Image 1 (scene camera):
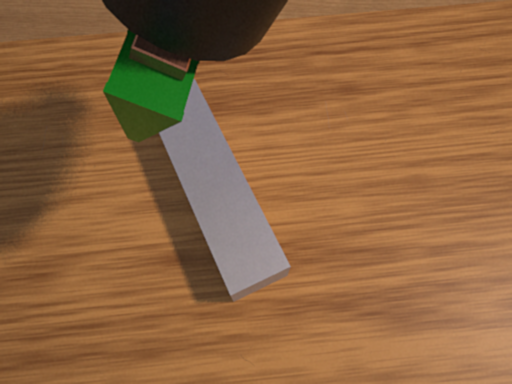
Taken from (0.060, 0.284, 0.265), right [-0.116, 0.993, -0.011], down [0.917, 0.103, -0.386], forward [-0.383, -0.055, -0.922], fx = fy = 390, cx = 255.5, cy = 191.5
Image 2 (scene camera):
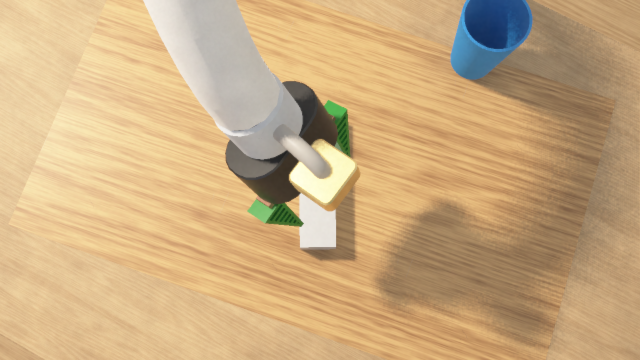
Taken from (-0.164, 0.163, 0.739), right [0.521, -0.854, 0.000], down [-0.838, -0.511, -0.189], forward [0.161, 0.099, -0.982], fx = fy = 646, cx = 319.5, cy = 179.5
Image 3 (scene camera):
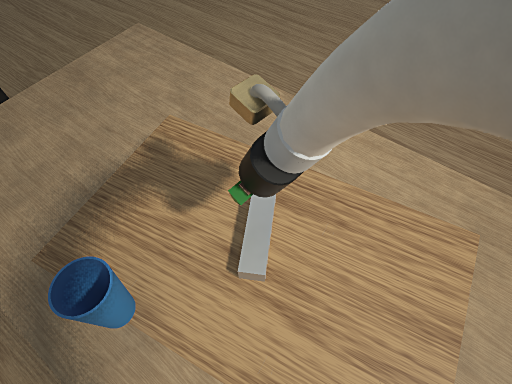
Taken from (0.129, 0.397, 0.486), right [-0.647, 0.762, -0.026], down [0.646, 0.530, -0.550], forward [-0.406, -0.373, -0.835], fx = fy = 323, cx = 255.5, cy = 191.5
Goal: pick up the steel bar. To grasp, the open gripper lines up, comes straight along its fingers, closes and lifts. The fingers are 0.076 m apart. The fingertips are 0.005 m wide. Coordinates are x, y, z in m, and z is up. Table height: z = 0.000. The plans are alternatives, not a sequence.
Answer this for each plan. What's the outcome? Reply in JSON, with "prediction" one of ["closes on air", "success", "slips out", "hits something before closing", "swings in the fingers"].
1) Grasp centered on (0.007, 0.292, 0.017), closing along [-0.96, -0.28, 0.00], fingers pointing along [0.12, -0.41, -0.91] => {"prediction": "slips out"}
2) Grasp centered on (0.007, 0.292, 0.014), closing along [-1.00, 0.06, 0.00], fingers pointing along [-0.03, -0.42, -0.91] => {"prediction": "slips out"}
